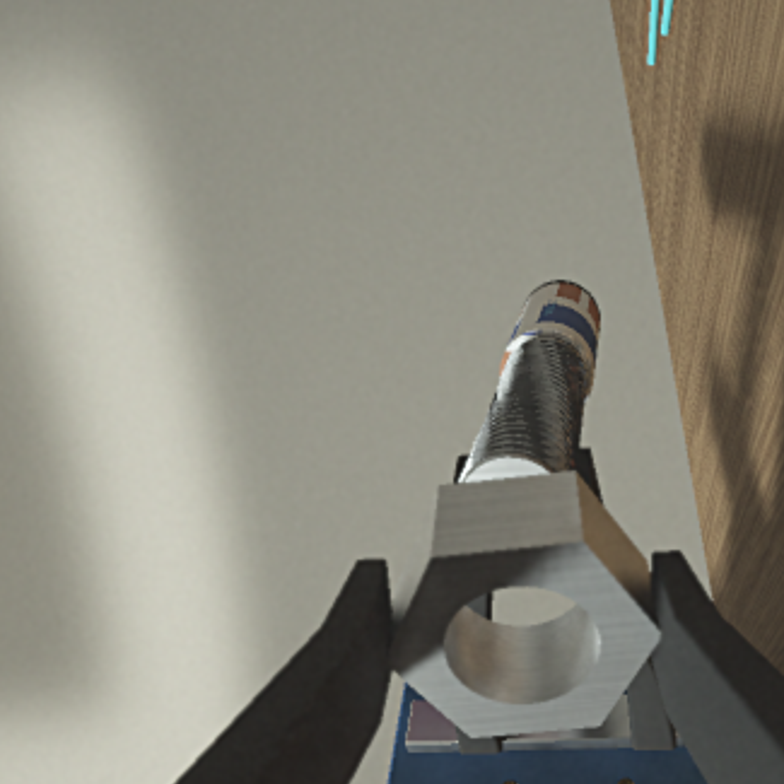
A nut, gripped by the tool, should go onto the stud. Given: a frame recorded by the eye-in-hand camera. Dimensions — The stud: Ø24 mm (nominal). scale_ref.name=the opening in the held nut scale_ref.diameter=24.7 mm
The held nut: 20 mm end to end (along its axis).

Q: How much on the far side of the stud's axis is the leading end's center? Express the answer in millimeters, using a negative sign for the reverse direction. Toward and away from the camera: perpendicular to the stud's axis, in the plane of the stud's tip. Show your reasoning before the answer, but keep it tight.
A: Leading end at (520, 572), stud at (512, 507)
Gap along the axis ≈ 27.9 mm
Pushed straight on, it lands at (535, 502)
Its miss has a component of 10.4 px closer to the camera
Scale that way ≈ 4.45 px/mm
Offset = 10.4 / 4.45 = 2.3 mm
=> -2.3

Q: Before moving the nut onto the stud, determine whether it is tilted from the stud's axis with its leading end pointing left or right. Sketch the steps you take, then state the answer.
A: Leading end at (520, 572)
20 mm back along its center line: (522, 647)
If it were straight, that would be at (507, 636)
The difference has a component of 17.3 px right
At about 6.35 px/mm, that's 17.3 / 6.35 = 2.7 mm
Its tail end leans asin(2.7 / 20) = 8° that way, so its leading end points left
=> left
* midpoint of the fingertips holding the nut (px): (521, 603)
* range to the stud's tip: 18.1 cm
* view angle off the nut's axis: 36 deg
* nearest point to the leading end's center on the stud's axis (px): (494, 577)
